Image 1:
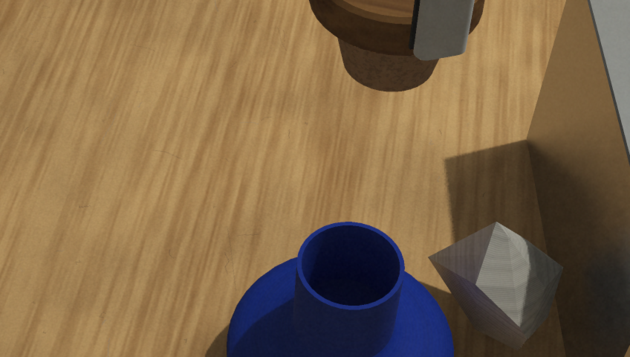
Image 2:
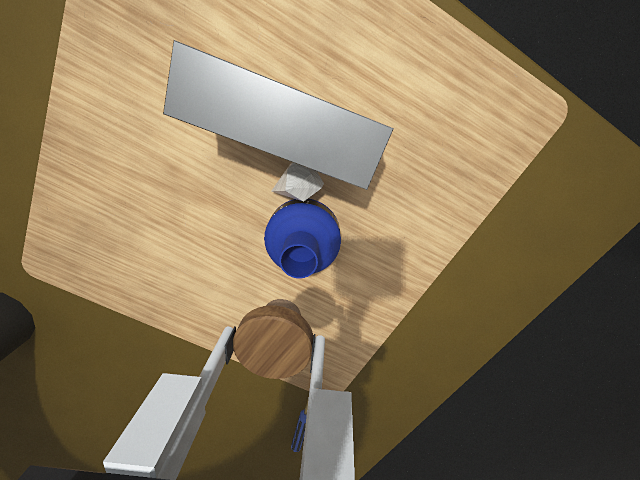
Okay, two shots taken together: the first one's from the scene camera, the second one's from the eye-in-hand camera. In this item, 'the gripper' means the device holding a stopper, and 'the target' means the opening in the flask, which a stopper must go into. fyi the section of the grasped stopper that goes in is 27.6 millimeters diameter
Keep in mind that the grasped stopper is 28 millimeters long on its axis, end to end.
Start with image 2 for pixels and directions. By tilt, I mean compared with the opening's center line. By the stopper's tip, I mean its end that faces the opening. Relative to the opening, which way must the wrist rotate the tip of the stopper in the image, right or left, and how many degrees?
Left, 2 degrees

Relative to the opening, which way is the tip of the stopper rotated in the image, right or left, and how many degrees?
Right, 2 degrees

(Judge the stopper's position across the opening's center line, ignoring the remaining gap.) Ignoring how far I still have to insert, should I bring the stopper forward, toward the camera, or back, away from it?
I should bring it back.

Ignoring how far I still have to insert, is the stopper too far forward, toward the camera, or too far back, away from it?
It's too far forward.
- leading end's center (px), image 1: (388, 60)
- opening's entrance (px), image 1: (350, 264)
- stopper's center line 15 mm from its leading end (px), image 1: (394, 9)
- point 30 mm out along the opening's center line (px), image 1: (359, 196)
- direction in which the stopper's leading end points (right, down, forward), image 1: [-0.04, 0.68, 0.74]
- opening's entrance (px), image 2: (298, 261)
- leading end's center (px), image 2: (282, 315)
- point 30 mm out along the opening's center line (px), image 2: (294, 281)
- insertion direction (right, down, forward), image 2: [0.02, -0.40, 0.92]
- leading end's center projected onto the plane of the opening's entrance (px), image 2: (294, 256)
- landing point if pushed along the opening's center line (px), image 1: (361, 252)
